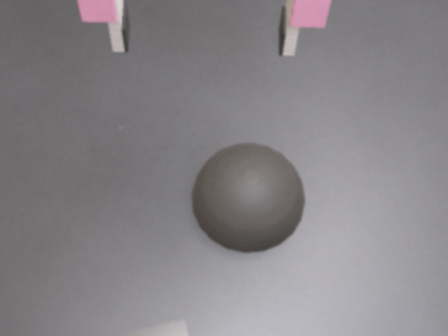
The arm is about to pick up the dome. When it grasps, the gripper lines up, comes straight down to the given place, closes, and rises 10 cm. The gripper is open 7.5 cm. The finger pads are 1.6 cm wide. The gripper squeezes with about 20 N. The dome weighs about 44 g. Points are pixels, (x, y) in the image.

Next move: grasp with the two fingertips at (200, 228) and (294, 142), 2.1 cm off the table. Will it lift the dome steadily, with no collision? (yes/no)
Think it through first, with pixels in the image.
Way in: clear.
The fingers overlap it by 1.2 cm from their tips.
They meet a corner or a slope.
That's too steep for friction to hold.
Answer: no
